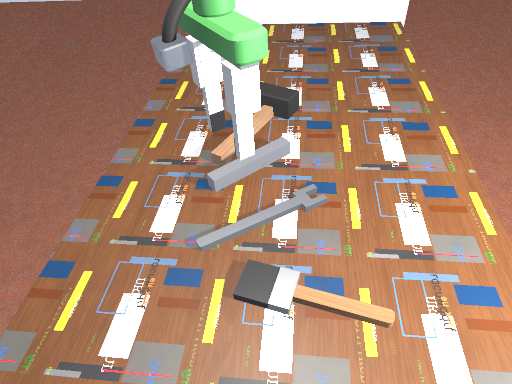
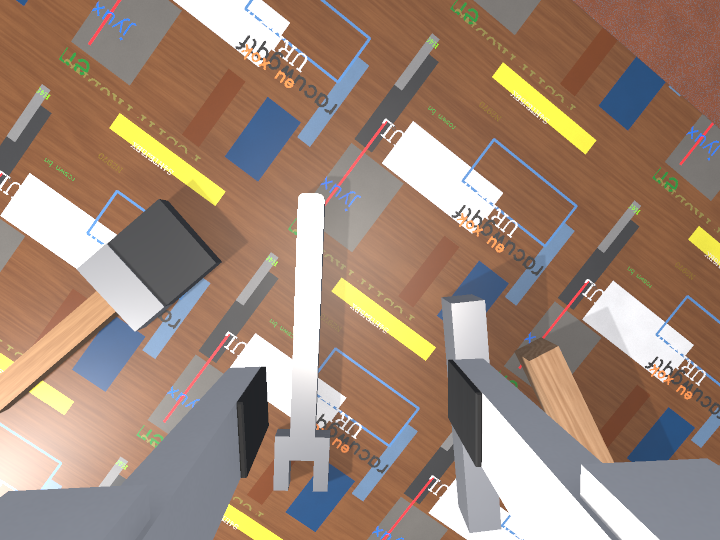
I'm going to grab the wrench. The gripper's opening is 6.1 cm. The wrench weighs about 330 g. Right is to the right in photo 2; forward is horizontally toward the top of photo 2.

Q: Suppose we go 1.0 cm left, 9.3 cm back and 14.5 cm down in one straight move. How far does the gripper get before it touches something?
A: About 15.0 cm
